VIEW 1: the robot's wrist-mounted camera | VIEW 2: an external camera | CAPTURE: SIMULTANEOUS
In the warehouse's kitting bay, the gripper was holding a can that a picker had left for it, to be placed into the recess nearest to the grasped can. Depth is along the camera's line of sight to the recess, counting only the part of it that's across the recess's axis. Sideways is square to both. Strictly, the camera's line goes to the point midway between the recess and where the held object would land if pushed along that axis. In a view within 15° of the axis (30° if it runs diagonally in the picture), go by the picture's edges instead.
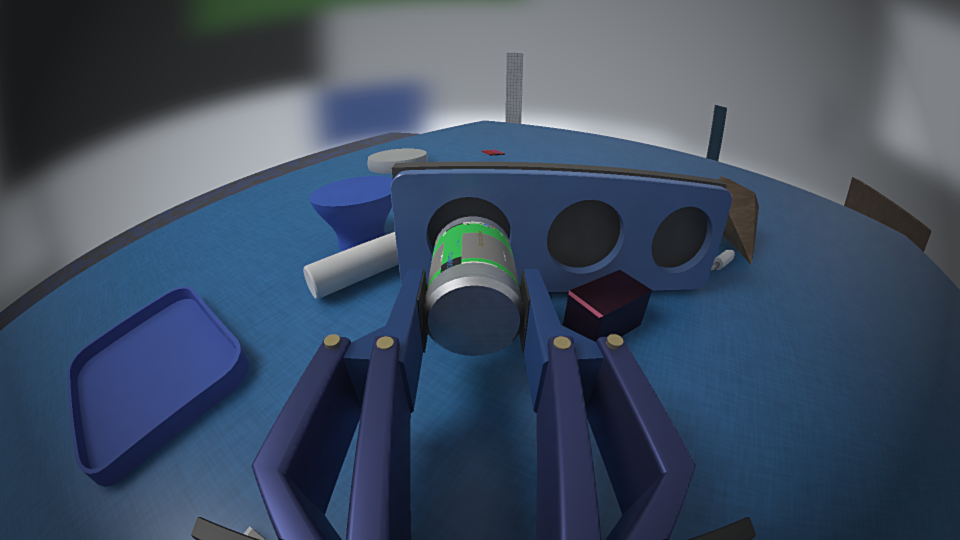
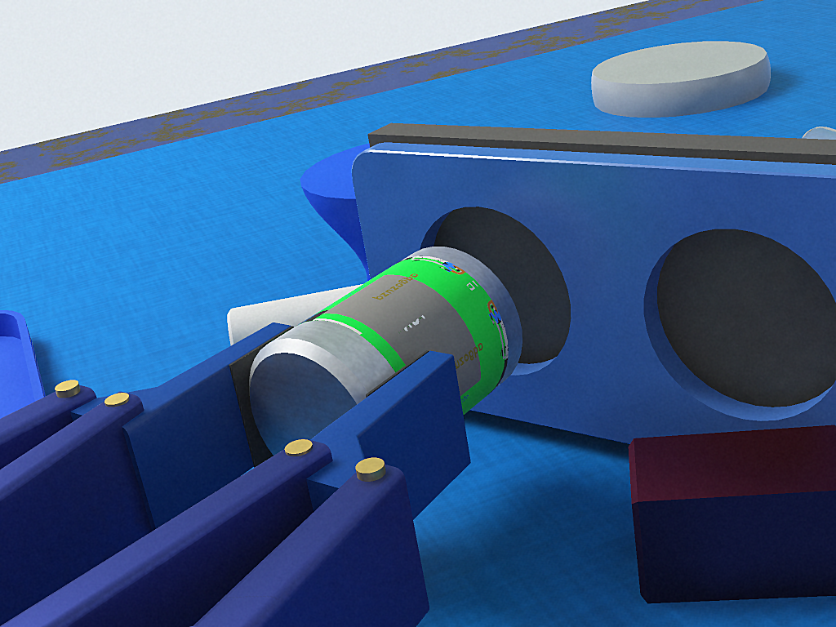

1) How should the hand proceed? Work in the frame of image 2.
It's lined up and straight, so slide it straight in.
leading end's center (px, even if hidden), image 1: [472, 249]
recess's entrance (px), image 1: [468, 237]
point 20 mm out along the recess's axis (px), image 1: [468, 257]
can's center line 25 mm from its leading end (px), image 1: [473, 279]
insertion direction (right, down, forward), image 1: [0.00, -0.52, 0.85]
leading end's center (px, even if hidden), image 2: [460, 315]
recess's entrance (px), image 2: [491, 292]
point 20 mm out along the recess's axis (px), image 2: [441, 328]
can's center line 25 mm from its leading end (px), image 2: [392, 364]
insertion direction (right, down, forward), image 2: [0.59, -0.40, 0.70]
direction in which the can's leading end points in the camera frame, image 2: [0.58, -0.40, 0.71]
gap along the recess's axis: 14.9 mm
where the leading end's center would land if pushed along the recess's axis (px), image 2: [497, 289]
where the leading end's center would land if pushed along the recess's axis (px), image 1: [472, 235]

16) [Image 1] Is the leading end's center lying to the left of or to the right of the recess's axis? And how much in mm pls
right, 1.8 mm

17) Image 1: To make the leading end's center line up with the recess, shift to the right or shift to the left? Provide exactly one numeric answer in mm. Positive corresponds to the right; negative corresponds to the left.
-1.8
